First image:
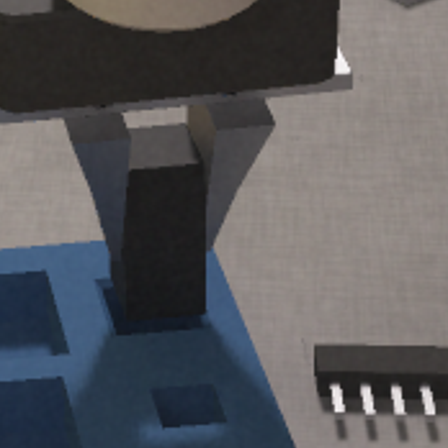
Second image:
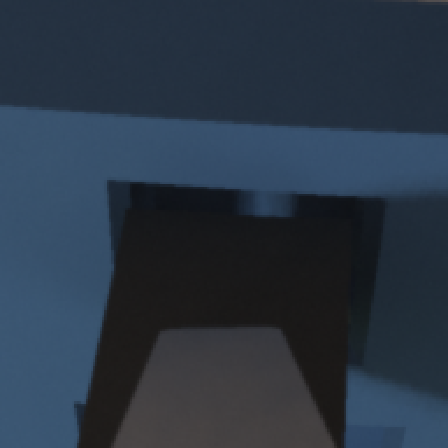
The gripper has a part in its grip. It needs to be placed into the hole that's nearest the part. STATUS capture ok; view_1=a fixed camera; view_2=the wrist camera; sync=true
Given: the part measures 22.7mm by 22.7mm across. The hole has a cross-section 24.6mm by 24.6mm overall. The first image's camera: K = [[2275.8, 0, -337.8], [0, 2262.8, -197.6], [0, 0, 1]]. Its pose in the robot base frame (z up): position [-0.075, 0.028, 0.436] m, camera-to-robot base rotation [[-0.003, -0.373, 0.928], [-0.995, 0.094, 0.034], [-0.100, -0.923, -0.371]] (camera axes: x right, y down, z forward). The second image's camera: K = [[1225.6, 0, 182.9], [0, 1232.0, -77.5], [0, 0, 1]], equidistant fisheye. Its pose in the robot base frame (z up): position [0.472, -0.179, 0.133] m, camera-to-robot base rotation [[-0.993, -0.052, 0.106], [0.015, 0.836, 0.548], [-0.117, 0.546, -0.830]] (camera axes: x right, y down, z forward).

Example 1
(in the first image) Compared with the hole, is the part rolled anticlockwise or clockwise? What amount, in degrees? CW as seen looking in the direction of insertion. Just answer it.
Anticlockwise, 1.1°

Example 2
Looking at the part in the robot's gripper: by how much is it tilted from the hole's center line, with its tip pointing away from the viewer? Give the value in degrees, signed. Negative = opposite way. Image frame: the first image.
0.1

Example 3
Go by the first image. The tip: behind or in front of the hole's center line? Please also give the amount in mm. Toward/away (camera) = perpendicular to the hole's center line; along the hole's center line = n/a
Behind, 0.7 mm

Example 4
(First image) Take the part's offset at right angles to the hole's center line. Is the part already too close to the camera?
No
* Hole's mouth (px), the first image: (151, 302)
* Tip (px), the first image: (157, 296)
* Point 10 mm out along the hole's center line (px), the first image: (151, 273)
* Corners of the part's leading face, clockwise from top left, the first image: (111, 278), (186, 271), (204, 314), (127, 321)
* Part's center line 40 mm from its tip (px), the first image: (155, 176)
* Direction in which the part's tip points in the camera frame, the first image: [0.10, 0.92, 0.37]
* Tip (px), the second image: (238, 284)
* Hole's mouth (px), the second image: (243, 280)
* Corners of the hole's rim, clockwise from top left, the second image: (126, 194), (365, 210), (347, 355), (136, 339)
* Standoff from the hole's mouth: 2.0 mm
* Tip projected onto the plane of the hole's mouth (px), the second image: (240, 270)
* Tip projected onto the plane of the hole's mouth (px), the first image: (157, 301)
